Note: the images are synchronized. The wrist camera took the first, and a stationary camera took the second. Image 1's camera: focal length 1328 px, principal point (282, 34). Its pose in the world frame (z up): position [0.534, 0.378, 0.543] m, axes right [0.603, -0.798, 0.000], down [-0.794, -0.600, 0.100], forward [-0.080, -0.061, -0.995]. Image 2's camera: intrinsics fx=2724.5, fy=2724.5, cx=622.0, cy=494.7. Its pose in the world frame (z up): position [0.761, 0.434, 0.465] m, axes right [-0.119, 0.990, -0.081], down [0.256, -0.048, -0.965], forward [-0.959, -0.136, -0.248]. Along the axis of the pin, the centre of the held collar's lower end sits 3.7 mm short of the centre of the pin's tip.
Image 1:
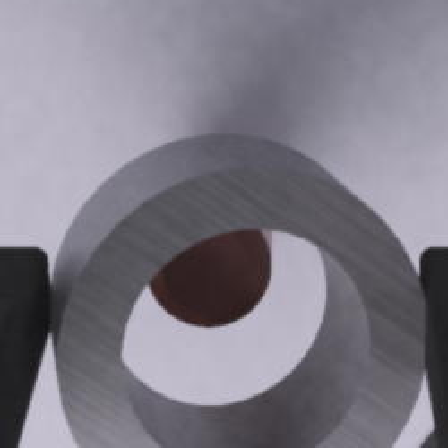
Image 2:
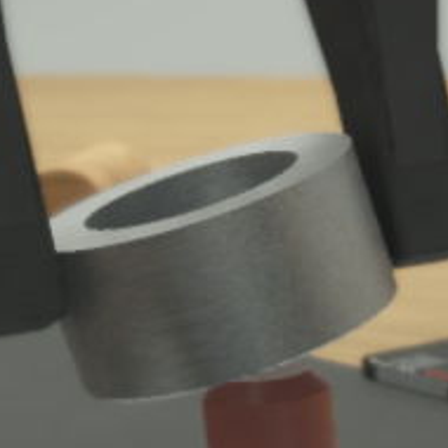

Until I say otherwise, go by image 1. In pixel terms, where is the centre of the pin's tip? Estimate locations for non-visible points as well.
(207, 271)
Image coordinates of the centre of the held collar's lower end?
(218, 297)
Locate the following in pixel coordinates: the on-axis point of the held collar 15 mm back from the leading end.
(246, 349)
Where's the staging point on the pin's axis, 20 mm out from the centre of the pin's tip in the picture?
(193, 335)
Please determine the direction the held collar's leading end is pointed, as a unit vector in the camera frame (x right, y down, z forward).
[-0.22, -0.11, 0.97]
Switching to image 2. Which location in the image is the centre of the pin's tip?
(263, 372)
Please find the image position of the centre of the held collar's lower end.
(241, 336)
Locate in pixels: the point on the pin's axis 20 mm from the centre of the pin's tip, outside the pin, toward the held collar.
(240, 173)
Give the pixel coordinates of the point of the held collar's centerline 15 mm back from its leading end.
(193, 195)
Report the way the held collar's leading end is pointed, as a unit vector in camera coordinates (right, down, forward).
[0.27, 0.90, 0.33]
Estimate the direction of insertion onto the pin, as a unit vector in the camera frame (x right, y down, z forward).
[0.08, 0.97, 0.25]
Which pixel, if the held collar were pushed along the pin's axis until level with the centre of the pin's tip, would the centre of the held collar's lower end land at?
(245, 372)
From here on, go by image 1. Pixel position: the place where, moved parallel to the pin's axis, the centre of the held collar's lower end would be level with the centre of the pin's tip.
(219, 286)
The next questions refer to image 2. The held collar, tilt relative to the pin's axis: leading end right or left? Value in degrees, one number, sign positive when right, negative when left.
12
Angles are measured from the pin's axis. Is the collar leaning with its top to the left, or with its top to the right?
Top to the left
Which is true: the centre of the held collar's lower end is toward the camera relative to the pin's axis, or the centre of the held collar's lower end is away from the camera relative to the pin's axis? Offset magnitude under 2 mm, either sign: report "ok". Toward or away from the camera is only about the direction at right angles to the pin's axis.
ok
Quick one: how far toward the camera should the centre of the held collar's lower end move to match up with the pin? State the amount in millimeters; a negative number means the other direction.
1.0
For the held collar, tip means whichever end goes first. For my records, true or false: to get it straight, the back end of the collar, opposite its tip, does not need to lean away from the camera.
False
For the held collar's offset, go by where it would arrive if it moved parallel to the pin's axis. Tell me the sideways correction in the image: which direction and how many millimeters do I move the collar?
Right, 1.8 mm
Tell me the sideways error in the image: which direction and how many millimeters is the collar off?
Left, 1.8 mm
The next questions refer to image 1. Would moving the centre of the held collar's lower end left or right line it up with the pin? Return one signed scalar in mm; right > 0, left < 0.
-1.5
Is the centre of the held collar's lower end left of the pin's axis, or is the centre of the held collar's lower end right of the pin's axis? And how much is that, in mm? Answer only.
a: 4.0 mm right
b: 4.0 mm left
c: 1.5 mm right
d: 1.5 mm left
c
